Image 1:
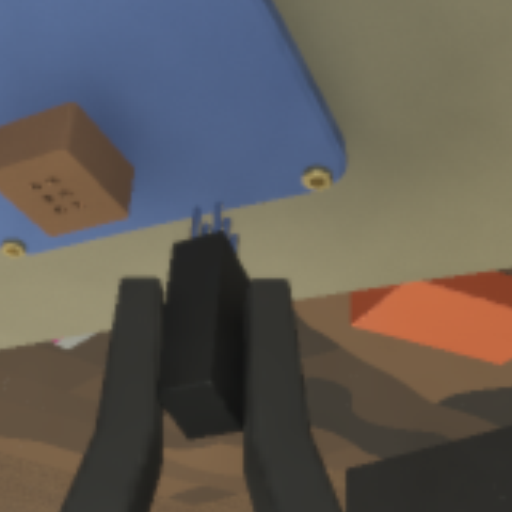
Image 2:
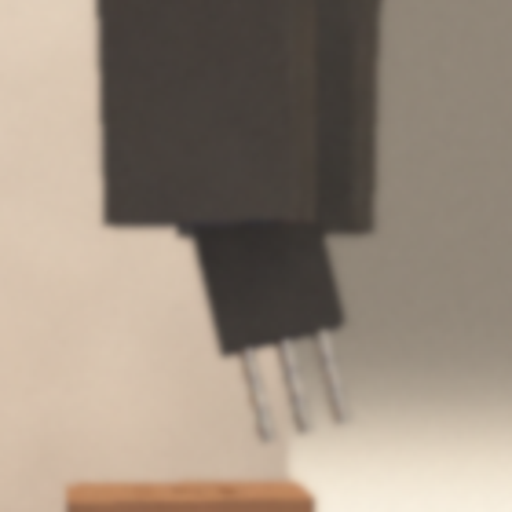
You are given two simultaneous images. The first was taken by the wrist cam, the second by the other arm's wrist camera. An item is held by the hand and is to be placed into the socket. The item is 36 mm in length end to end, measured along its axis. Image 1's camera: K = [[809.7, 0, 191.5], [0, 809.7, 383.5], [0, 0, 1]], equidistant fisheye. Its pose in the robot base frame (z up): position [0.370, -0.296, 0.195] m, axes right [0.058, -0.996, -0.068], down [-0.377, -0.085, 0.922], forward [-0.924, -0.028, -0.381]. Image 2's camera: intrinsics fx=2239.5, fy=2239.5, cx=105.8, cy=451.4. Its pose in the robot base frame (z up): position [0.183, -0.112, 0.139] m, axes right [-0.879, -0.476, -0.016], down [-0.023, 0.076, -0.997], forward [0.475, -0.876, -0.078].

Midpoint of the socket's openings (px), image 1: [57, 196]
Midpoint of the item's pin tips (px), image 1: [216, 223]
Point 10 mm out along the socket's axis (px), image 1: [47, 249]
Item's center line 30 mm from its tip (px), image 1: [202, 376]
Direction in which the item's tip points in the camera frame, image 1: [0.08, -0.80, 0.59]
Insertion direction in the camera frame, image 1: [0.07, -0.92, 0.38]
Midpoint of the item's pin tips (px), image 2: [305, 432]
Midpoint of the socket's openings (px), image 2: [186, 490]
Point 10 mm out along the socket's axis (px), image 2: [184, 368]
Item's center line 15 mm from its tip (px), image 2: [265, 274]
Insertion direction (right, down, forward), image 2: [0.02, 1.00, 0.08]
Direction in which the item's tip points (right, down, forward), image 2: [0.24, 0.97, -0.01]
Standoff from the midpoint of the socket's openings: 3.0 mm
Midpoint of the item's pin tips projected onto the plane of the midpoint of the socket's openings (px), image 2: [305, 465]
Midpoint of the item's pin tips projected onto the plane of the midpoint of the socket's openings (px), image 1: [217, 207]
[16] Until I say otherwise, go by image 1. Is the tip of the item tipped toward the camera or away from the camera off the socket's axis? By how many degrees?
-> Away, 13.7°
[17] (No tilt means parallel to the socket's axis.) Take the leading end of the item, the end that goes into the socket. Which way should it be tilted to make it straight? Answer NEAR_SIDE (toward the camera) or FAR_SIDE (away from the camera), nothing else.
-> NEAR_SIDE
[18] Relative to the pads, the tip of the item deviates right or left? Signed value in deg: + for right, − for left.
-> 3.8
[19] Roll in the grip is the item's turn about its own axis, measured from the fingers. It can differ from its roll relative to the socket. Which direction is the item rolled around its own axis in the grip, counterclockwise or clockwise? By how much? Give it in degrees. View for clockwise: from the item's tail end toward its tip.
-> Counterclockwise, 23.0°
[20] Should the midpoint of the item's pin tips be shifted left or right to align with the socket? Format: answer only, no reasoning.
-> Left
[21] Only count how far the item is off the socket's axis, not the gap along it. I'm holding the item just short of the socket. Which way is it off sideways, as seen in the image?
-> Right.
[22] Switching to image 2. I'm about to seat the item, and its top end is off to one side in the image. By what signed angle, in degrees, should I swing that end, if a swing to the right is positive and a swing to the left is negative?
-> 13.4°
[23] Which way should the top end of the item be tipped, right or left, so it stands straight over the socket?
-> It should be tipped right.
